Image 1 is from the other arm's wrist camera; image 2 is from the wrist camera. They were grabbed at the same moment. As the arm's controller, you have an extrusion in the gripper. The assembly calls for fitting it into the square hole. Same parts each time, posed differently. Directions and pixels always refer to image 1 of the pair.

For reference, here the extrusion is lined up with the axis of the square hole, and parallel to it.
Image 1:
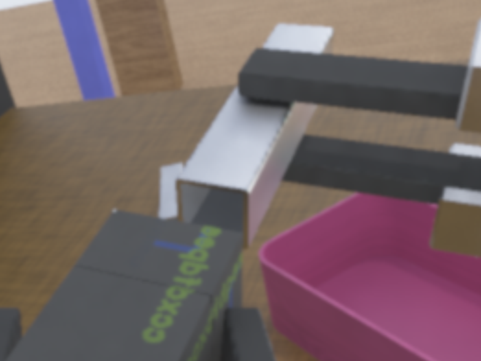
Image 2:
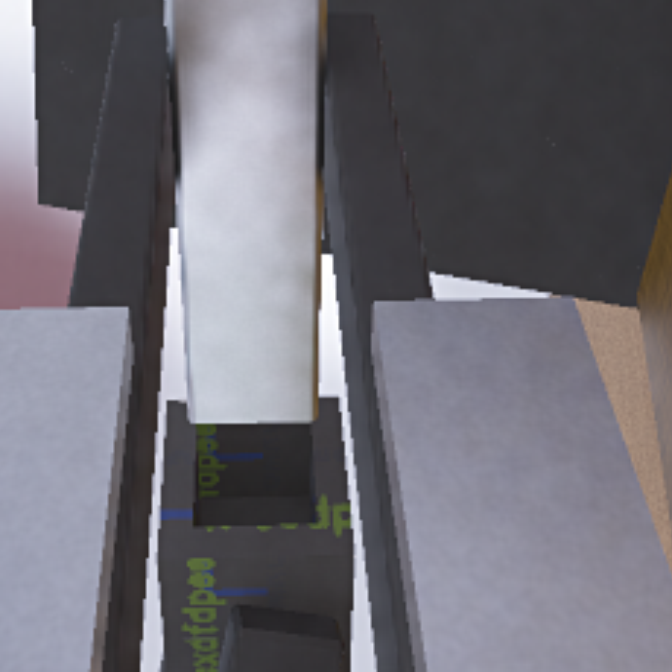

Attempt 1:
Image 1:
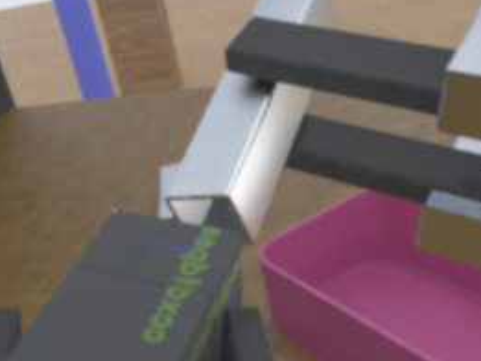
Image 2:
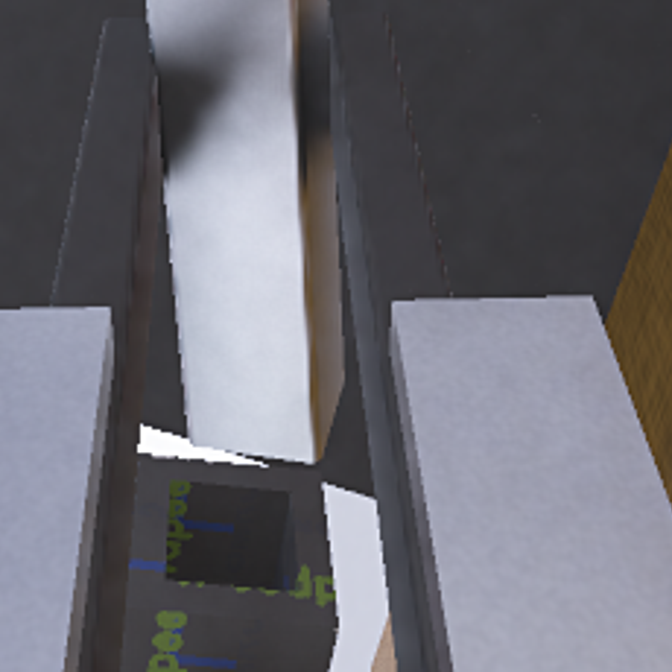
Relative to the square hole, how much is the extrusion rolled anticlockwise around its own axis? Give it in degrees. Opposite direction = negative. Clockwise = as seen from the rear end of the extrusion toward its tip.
-17
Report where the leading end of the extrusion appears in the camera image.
(209, 221)
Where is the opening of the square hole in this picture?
(180, 271)

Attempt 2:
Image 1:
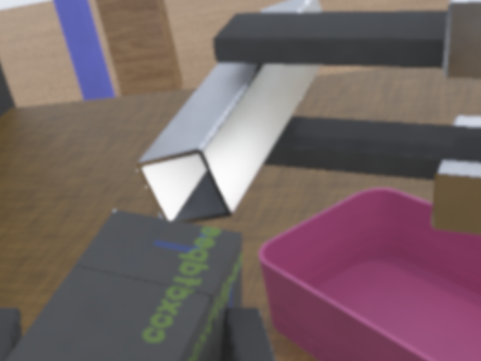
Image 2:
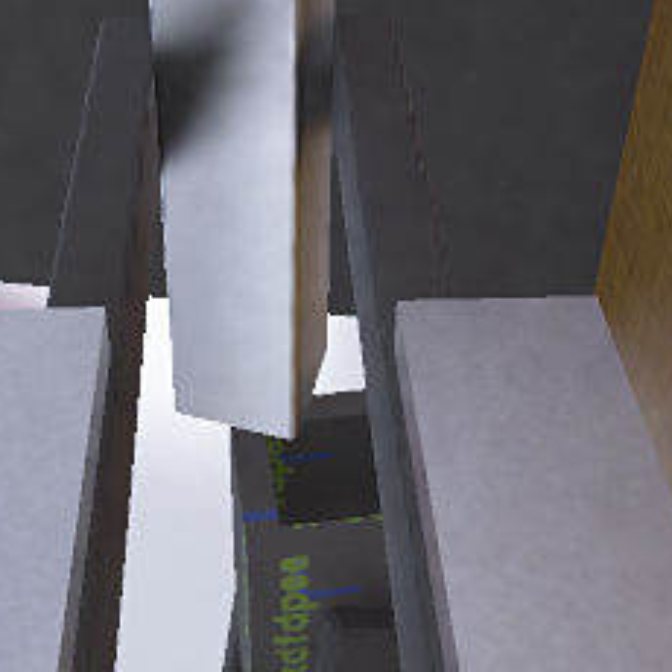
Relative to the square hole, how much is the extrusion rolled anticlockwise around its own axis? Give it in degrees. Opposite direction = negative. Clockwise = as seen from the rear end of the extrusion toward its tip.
-23
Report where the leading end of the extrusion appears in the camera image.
(183, 189)
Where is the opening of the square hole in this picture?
(180, 271)

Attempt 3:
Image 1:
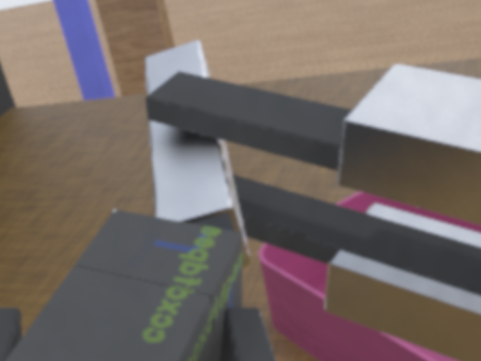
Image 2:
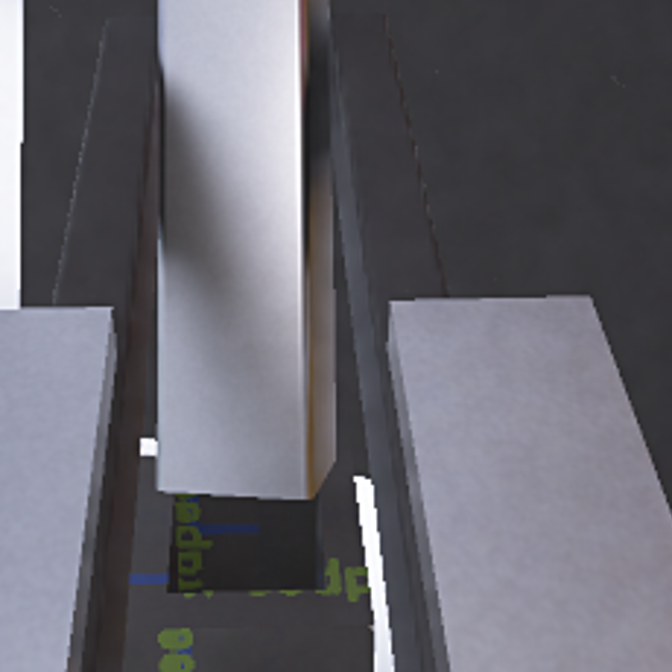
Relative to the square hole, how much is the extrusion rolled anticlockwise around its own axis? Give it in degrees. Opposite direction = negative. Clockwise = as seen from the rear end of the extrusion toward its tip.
-14
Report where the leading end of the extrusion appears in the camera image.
(204, 247)
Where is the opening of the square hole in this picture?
(180, 271)

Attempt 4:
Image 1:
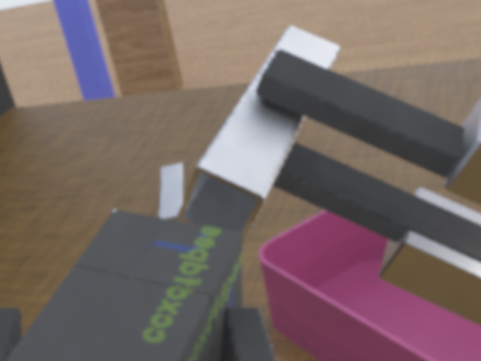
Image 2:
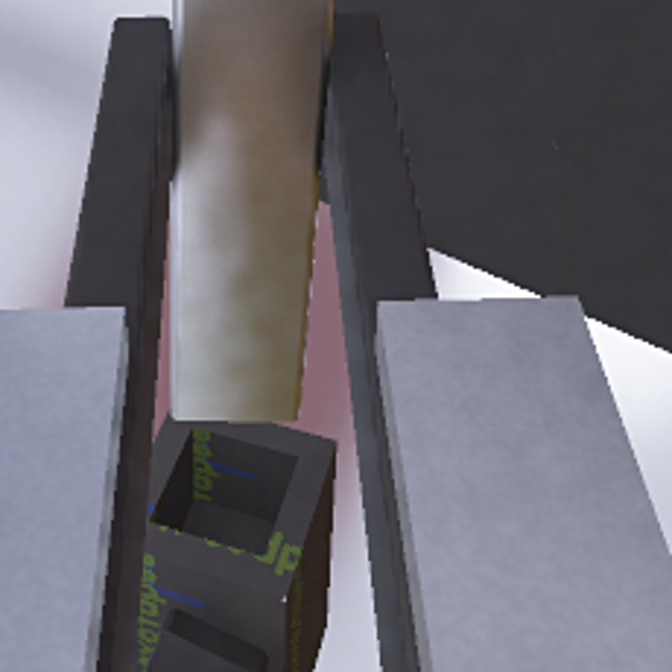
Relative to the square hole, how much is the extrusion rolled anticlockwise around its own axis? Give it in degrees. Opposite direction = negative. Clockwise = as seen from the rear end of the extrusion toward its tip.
20
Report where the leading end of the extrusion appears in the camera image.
(218, 208)
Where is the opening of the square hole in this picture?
(180, 271)

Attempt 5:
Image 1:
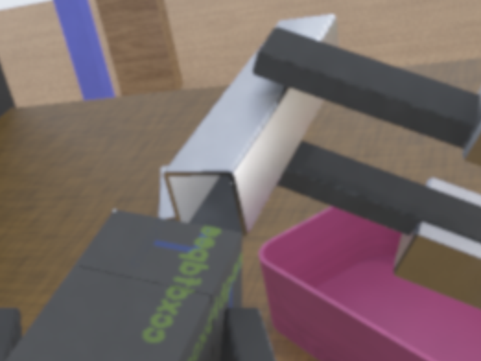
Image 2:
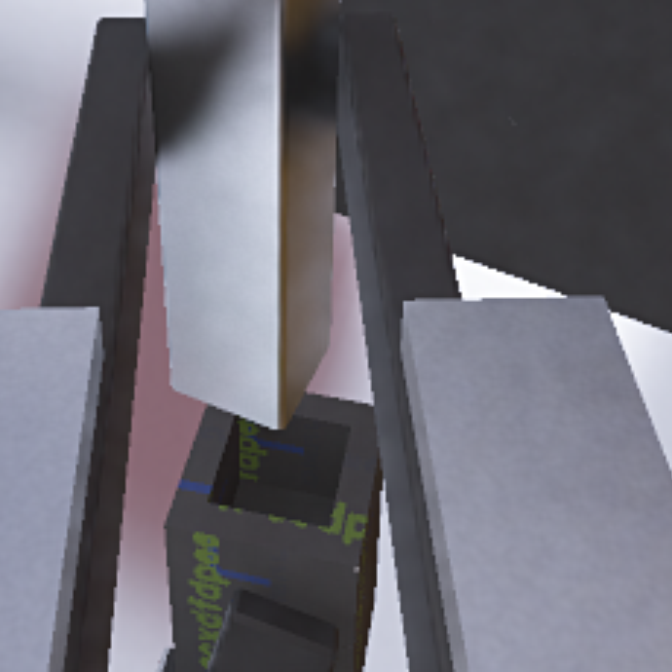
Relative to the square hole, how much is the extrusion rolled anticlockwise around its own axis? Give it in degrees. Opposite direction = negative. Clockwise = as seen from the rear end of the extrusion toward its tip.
-12
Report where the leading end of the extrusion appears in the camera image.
(205, 204)
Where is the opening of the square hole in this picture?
(180, 271)
